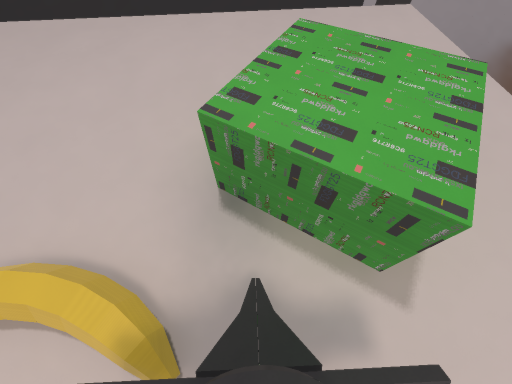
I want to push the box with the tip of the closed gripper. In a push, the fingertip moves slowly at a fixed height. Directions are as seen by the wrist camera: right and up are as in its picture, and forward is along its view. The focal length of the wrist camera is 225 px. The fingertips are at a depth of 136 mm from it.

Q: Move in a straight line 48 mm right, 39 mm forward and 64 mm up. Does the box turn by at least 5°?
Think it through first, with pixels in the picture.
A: The push goes from [255, 282] to [317, 180].
In the picture, it goes mostly up.
The center of mass is at [336, 132]. Projected to the push's height, it's at [325, 159].
The push's line passes through the center of mass.
Pushing up, through the center of mass, slides it with almost no turn.
Answer: No

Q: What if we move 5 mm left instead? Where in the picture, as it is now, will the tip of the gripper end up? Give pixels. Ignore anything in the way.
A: [246, 282]

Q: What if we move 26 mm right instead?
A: [298, 282]
